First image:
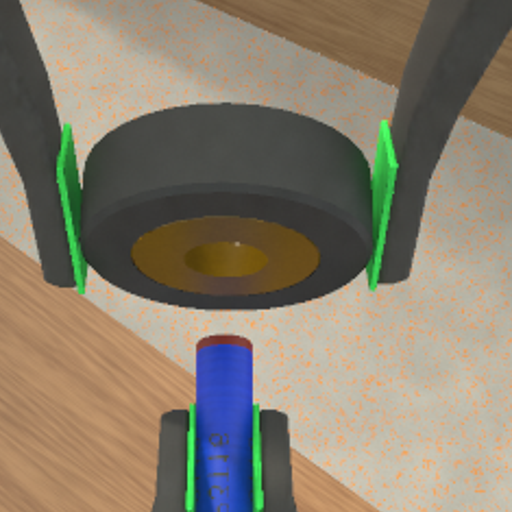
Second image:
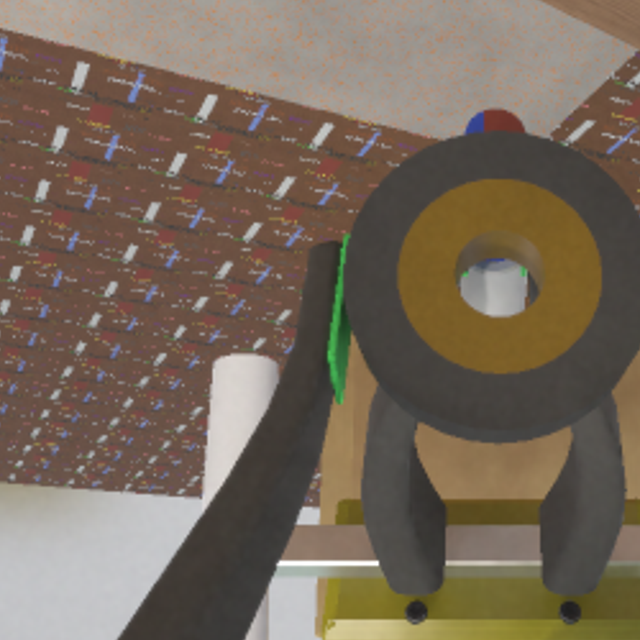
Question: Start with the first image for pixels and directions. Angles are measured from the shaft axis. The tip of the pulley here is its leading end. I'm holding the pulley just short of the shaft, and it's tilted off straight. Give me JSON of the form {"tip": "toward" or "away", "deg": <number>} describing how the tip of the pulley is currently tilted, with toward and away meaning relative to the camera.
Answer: {"tip": "away", "deg": 2}

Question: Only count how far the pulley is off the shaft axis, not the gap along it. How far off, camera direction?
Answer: 26 mm too close to the camera.

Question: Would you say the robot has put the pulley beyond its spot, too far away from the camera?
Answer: No
